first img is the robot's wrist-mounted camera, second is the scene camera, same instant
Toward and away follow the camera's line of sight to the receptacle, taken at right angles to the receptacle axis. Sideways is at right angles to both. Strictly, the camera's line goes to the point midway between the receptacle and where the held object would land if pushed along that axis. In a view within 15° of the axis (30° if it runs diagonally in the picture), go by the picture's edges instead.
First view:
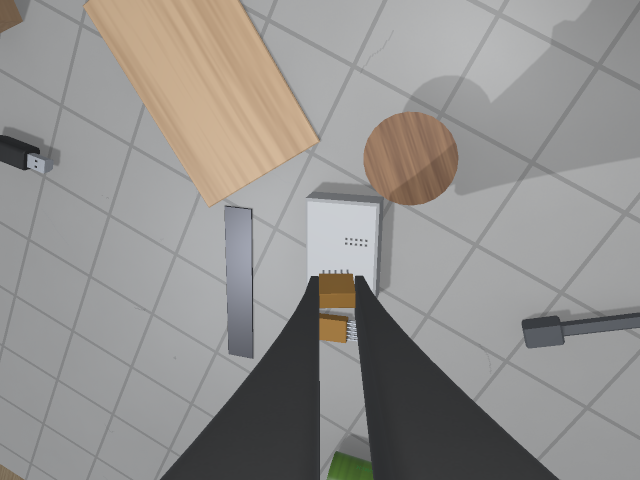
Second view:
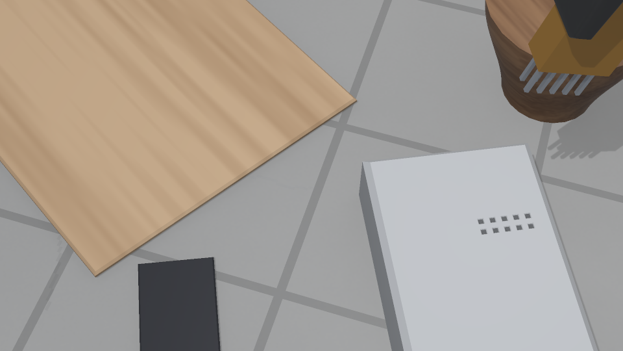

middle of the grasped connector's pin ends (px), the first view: (335, 273)
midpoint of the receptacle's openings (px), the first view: (356, 242)
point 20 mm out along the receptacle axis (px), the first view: (347, 256)
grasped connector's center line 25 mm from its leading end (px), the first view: (337, 300)
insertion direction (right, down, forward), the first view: [0.26, -0.32, 0.91]
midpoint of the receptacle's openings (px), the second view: (506, 223)
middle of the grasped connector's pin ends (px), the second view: (549, 86)
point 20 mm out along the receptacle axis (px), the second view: (524, 169)
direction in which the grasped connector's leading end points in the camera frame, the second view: [-0.28, 0.57, 0.77]
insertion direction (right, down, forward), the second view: [-0.02, 0.57, 0.82]
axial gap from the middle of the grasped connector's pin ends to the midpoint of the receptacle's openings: 43.7 mm
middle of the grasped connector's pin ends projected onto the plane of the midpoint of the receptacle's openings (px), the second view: (504, 218)
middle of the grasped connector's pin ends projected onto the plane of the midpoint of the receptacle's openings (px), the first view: (356, 240)
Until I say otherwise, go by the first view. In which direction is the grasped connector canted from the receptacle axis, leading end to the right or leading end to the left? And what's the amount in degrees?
left, 14 degrees
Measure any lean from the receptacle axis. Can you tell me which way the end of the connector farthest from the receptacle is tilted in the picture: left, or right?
Right
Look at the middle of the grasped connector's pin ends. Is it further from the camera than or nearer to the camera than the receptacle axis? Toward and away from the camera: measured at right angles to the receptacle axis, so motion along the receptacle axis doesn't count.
nearer
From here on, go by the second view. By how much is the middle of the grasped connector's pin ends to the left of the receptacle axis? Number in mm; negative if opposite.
0.6
